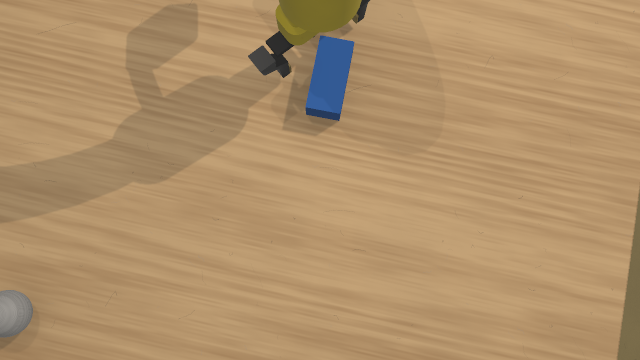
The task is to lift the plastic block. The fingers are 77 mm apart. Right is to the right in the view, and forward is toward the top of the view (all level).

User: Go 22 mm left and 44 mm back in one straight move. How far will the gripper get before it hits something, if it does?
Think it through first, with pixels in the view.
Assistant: Path of the gripper's tip: (320, 43) to (296, 88)
Height above the table: 11 mm to 11 mm
After 25 mm, a finger hits the plastic block at (344, 40).
Answer: About 25 mm
